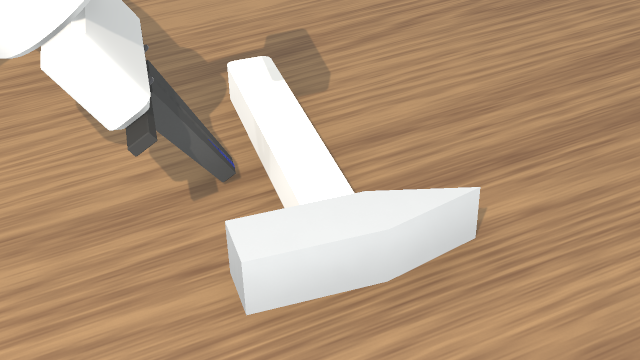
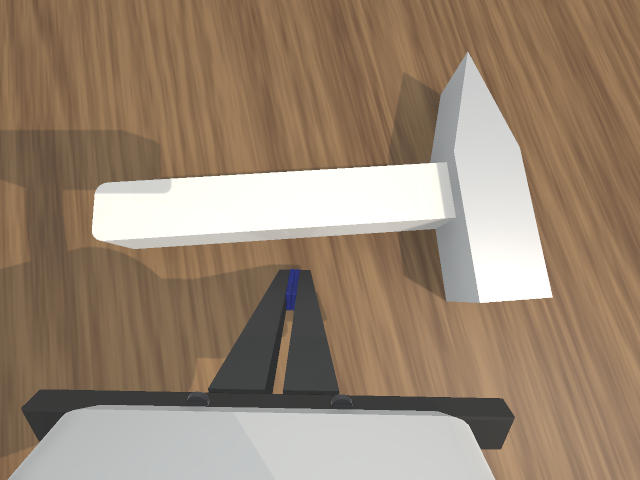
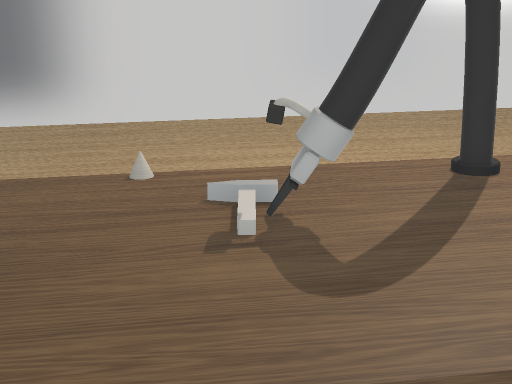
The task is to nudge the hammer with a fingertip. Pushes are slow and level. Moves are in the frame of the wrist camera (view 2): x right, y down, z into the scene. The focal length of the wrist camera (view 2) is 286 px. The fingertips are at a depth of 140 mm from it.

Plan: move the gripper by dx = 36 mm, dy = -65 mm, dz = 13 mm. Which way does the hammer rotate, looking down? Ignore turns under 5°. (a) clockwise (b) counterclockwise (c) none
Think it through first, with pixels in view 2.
The push goes from (295, 276) to (363, 152).
In view 2, it goes mostly up.
The center of mass is at (459, 201). Projected to the push's height, it's at (449, 207).
The push's line passes left of the center of mass.
Pushing up, left of the center of mass, turns it clockwise.
Answer: a

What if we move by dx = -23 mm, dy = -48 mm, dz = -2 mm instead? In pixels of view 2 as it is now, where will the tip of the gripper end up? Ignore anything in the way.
(247, 178)

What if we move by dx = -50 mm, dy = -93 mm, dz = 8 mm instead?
(201, 94)

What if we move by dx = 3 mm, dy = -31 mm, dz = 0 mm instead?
(300, 212)

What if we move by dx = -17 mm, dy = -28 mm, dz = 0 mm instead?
(260, 220)
